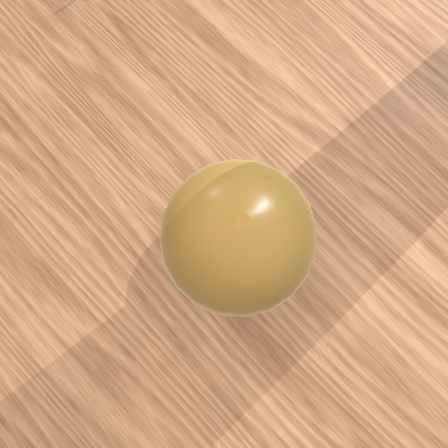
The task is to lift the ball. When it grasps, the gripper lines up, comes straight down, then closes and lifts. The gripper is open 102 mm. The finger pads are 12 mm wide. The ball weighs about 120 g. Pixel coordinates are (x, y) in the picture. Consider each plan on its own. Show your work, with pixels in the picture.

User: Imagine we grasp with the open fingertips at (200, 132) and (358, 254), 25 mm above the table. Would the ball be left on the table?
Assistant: Way in: clear.
The fingers overlap it by 34 mm from their tips.
They meet a corner or a slope.
That's too steep for friction to hold.
Answer: Yes

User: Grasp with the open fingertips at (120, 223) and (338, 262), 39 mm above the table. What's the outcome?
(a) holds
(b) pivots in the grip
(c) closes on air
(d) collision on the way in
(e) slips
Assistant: Way in: clear.
The fingers overlap it by 34 mm from their tips.
Width at the pads: 72 mm
Once gripped, the pads press on it about 10° from head-on.
Weight: about 120 g
Center of mass: (237, 237), 4 mm horizontally from the middle of where it's gripped
The pads can hold that.
Answer: a
